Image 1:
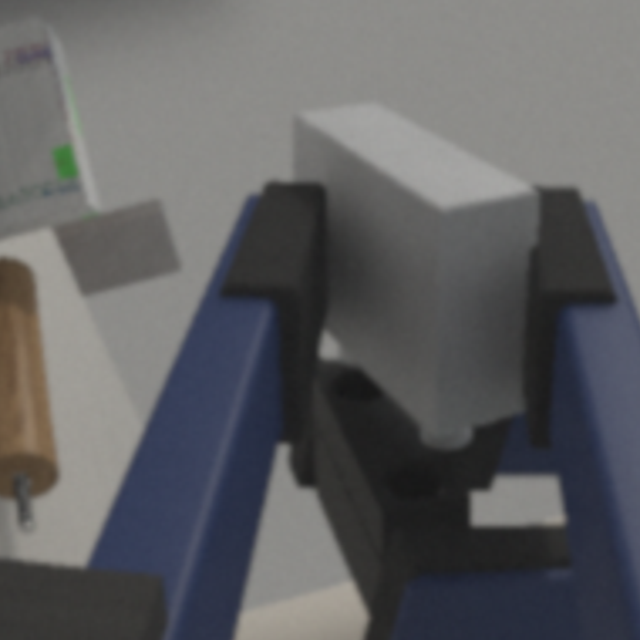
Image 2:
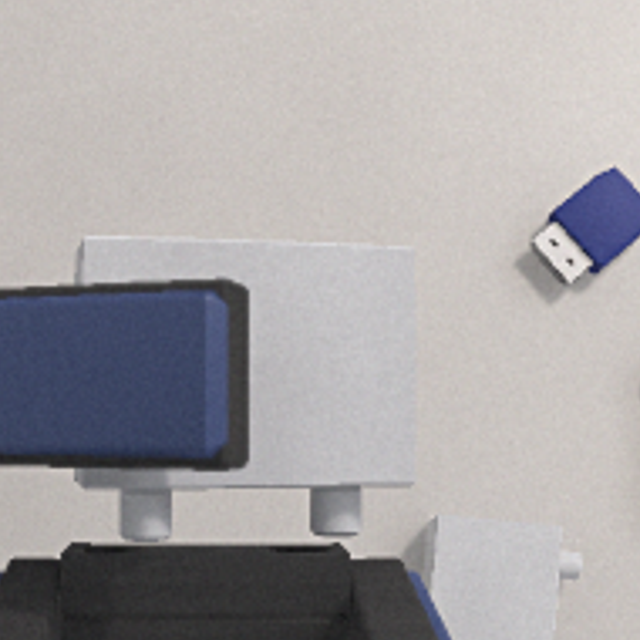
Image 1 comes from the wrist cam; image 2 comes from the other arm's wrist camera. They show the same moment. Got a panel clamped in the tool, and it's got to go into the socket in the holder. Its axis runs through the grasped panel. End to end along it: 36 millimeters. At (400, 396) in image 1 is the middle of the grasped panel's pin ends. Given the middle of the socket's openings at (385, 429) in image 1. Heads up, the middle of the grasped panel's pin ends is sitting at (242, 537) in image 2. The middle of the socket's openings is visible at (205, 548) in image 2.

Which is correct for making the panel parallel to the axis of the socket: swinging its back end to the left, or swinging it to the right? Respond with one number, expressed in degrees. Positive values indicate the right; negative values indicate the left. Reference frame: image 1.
0
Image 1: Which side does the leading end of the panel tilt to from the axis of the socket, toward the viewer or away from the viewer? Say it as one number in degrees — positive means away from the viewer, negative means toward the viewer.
0
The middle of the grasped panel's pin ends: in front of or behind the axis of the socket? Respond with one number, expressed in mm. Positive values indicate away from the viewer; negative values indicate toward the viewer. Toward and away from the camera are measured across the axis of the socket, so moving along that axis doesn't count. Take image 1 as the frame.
5.6
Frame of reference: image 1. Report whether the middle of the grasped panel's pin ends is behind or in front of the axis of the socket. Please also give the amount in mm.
behind, 5.6 mm
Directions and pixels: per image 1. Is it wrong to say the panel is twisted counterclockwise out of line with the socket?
No
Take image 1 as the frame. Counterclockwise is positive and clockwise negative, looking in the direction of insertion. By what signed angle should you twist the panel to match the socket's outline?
-11°
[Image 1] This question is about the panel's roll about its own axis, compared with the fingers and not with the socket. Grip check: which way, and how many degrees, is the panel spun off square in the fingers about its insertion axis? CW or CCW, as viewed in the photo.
CCW 30°
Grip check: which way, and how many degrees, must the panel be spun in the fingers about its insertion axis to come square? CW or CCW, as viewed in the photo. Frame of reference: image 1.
CW 30°
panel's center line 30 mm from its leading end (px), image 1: (403, 195)
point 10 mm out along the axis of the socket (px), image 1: (385, 365)
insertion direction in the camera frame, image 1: [-0.02, 0.97, 0.25]
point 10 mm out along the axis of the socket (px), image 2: (205, 471)
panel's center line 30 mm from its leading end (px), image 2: (242, 297)
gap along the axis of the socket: 1.9 mm
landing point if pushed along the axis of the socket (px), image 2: (242, 552)
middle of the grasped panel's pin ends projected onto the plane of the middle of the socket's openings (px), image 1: (400, 408)
